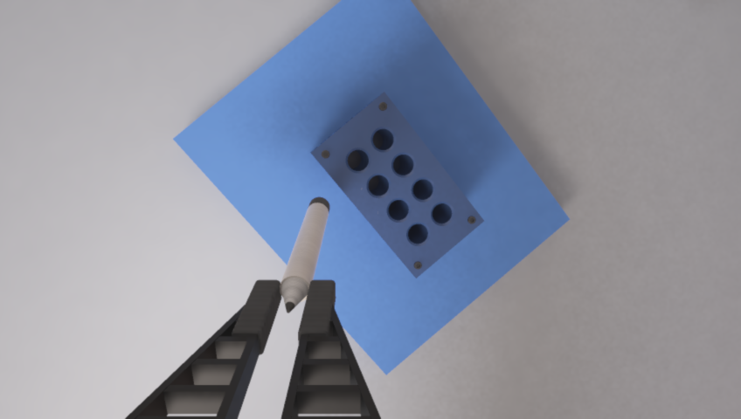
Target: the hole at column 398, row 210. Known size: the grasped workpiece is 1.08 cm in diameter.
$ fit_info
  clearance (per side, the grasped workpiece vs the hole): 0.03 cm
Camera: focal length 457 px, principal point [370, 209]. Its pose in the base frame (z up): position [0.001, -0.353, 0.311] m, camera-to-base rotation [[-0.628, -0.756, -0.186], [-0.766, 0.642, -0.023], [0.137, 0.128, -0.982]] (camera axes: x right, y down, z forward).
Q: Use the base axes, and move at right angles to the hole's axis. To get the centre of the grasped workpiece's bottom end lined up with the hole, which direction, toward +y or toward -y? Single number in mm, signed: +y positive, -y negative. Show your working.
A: Move to the right ≈ 43.1 mm, along [-0.63, -0.77, 0.00]
Move toward the bottom of the picture ≈ 3.7 mm, along [-0.77, 0.63, 0.00]
y: 43.1 × -0.77 + 3.7 × 0.63 = -30.9 mm
So: -30.9
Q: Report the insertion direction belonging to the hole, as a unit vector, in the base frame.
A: [0.00, 0.00, -1.00]
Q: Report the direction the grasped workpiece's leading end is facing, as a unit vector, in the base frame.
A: [0.09, -0.25, -0.96]
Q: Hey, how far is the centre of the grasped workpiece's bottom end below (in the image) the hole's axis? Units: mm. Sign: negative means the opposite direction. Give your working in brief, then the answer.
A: Leading end at [319, 206], hole at [398, 210]
Gap along the axis ≈ 5.7 mm
Pushed straight in, it lands at [319, 204]
Its miss has a component of 6.9 px toward the top of the picture
Scale that way ≈ 1.84 px/mm
Offset = 6.9 / 1.84 = 3.8 mm
So: -3.8
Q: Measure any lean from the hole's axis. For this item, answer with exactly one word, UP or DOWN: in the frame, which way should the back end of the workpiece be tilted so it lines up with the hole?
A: UP
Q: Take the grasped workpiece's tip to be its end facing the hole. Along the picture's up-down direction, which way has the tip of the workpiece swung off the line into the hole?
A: Upward
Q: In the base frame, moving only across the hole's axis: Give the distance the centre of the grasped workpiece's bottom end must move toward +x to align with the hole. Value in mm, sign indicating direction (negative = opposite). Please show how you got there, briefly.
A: Move to the right ≈ 43.1 mm, along [-0.63, -0.77, 0.00]
Move toward the bottom of the picture ≈ 3.7 mm, along [-0.77, 0.63, 0.00]
x: 43.1 × -0.63 + 3.7 × -0.77 = -30.0 mm
So: -30.0
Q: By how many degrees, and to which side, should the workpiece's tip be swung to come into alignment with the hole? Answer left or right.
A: 8 degrees, left
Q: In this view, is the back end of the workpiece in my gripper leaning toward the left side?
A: Yes
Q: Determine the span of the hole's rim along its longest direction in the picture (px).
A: 21 px
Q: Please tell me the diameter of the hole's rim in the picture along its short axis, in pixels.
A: 20 px
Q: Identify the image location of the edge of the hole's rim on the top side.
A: [399, 199]
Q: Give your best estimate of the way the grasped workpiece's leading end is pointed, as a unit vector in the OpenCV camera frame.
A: [0.00, -0.36, 0.93]
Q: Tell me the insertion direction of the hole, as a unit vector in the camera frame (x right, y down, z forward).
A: [-0.14, -0.13, 0.98]
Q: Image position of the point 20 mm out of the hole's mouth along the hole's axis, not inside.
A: [406, 215]
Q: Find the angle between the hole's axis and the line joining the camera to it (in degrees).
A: 14 degrees
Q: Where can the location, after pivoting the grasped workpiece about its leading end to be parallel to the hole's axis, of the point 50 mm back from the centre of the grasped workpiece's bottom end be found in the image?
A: [323, 220]
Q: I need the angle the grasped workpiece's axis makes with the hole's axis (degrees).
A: 15 degrees
